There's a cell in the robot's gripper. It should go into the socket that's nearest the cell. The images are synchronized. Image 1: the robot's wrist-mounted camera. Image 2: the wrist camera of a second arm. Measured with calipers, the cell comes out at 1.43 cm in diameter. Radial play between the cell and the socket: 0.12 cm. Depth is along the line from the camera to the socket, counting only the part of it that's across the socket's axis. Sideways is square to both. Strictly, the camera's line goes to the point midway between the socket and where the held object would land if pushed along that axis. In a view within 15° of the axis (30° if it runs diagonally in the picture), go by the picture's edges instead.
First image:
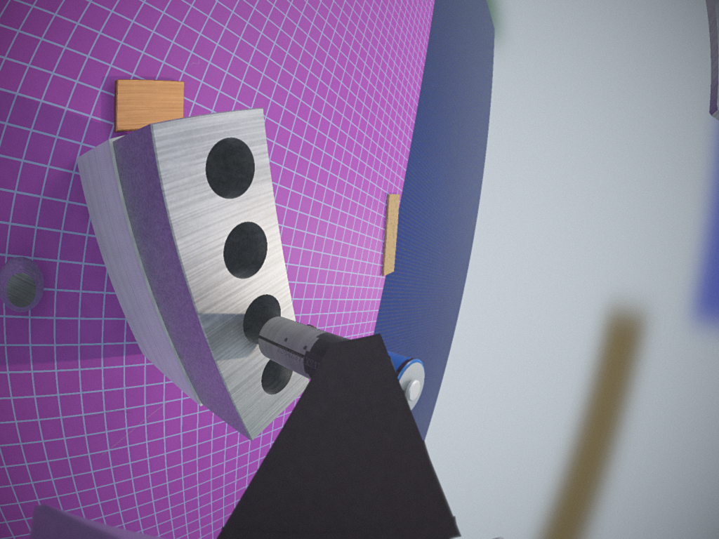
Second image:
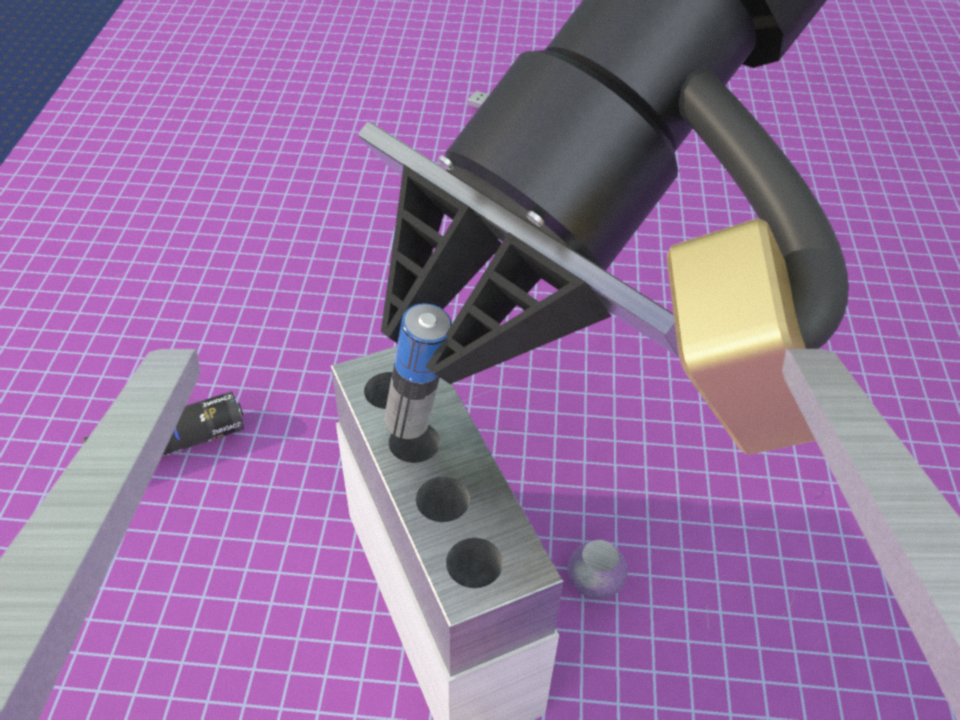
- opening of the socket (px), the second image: (414, 441)
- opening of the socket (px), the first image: (262, 319)
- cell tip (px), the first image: (276, 337)
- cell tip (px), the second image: (406, 421)
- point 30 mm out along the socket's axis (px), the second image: (411, 380)
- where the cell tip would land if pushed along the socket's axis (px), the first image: (267, 334)

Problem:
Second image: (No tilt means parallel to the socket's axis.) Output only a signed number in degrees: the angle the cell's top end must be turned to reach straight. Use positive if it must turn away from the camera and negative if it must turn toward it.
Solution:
5
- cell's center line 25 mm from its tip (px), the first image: (330, 360)
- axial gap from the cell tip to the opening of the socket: 4.0 mm
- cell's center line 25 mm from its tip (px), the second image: (416, 374)
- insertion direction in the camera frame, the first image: [-0.85, -0.18, 0.50]

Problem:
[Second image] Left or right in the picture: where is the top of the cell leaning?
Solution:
Right

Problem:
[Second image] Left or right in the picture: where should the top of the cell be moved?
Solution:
Left

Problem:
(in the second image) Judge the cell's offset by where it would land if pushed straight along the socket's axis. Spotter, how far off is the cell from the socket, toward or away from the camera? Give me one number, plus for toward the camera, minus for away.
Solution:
-5.6 mm

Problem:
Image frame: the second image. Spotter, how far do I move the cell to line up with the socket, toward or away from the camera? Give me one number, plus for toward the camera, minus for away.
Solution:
+5.6 mm
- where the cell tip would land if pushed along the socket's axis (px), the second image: (406, 428)
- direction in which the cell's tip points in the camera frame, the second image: [-0.18, 0.61, 0.77]
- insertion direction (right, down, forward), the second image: [-0.02, 0.68, 0.73]
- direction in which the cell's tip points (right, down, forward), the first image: [-0.77, -0.10, 0.63]

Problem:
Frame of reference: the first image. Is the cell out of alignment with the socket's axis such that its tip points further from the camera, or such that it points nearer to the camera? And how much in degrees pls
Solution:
10 degrees further

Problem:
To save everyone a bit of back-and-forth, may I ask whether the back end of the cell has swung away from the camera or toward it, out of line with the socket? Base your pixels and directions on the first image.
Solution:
Toward
